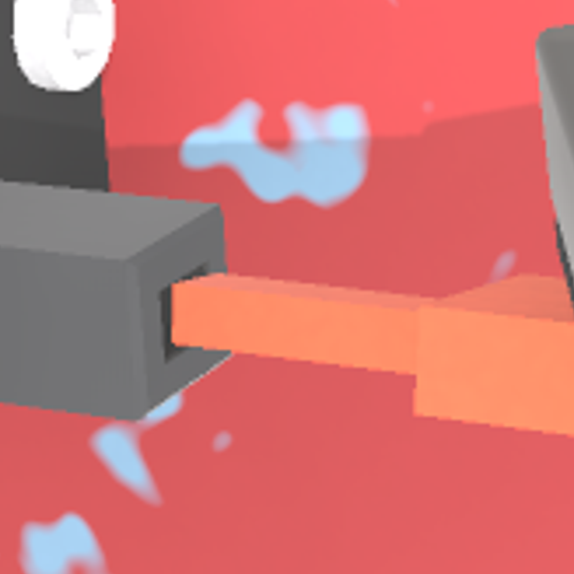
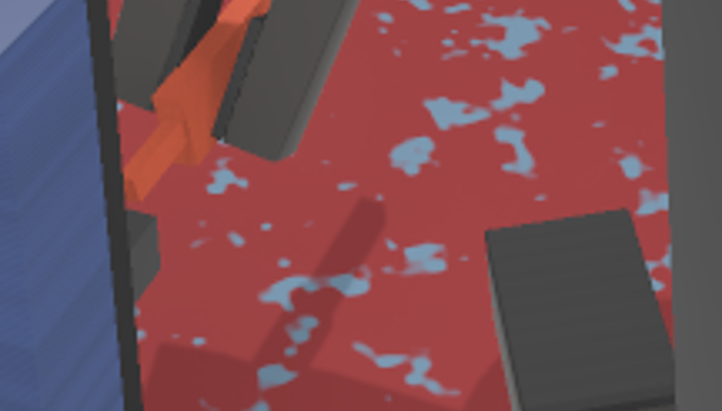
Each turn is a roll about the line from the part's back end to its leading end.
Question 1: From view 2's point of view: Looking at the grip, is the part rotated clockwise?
no
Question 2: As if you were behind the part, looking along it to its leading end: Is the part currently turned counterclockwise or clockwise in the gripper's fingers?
clockwise
